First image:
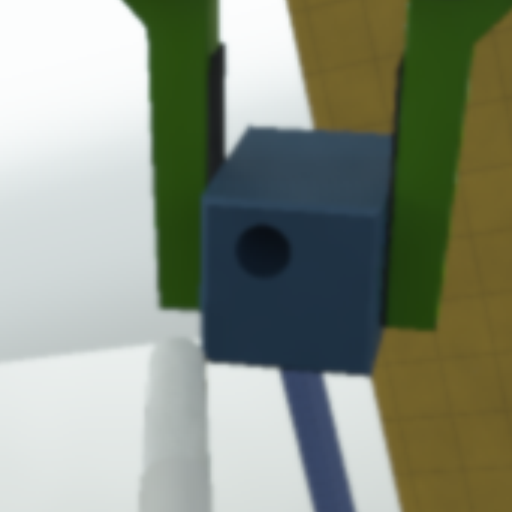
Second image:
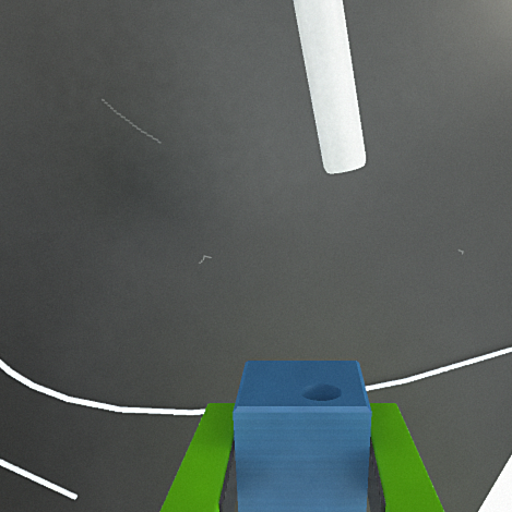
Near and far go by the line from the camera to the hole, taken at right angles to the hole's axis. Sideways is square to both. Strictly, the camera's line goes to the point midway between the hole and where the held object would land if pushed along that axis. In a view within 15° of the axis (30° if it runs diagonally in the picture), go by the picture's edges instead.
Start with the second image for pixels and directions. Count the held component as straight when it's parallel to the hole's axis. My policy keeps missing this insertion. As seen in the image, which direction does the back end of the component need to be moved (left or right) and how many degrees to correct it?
Right, 12 degrees
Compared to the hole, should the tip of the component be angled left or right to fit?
Left.
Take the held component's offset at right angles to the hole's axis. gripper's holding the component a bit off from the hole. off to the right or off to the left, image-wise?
to the right
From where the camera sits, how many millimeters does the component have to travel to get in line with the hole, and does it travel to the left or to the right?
4.1 mm, to the left
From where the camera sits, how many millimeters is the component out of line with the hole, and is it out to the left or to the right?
4.1 mm, to the right
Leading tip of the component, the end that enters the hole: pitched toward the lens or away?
Away
